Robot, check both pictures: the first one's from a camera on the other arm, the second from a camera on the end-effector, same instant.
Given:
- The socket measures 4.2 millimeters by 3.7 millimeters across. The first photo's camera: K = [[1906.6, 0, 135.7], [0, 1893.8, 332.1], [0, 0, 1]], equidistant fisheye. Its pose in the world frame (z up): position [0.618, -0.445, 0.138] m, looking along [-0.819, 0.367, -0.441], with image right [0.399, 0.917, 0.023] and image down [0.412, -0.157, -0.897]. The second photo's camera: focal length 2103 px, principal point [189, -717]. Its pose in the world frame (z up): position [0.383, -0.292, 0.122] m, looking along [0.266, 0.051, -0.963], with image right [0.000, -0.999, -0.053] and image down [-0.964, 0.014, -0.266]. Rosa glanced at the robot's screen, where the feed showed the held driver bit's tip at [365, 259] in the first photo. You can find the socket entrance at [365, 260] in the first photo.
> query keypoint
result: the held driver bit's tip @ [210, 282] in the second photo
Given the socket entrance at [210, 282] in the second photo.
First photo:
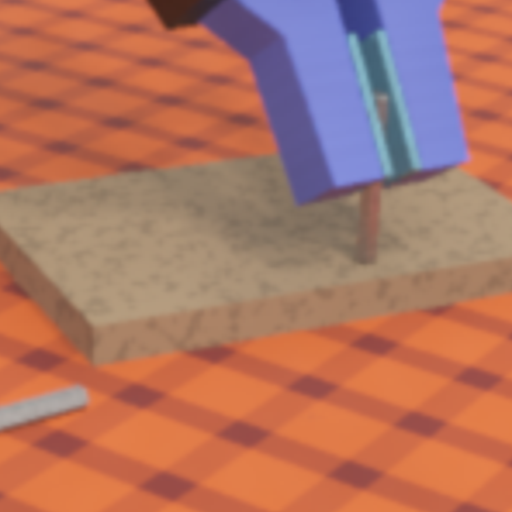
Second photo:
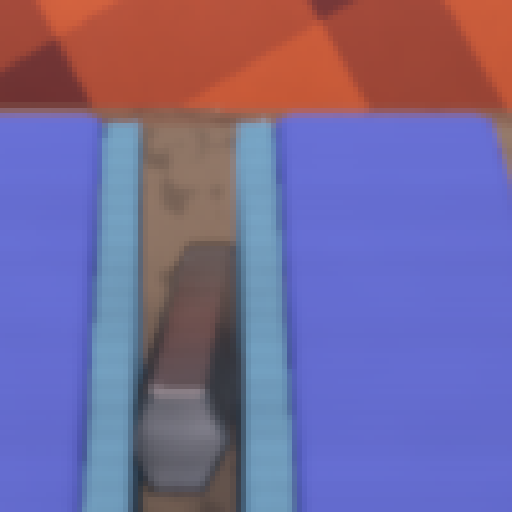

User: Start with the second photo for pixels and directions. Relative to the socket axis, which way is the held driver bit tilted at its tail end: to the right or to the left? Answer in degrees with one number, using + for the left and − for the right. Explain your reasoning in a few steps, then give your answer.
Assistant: Tip at [210, 282]
30 mm back along its center line: [177, 441]
If it were straight, that would be at [174, 441]
The difference has a component of 2.9 px to the right
At about 27.61 px/mm, that's 2.9 / 27.61 = 0.1 mm
Its tail end leans asin(0.1 / 30) = 0° that way
=> 0
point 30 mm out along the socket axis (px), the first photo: [378, 96]
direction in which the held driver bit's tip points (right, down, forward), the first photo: [-0.02, 0.90, 0.44]
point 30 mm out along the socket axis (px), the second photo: [174, 441]
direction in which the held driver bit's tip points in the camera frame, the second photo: [0.05, 0.27, 0.96]
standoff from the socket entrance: 0.2 mm
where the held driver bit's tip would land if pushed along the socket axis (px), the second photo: [210, 281]
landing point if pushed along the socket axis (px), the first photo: [365, 260]
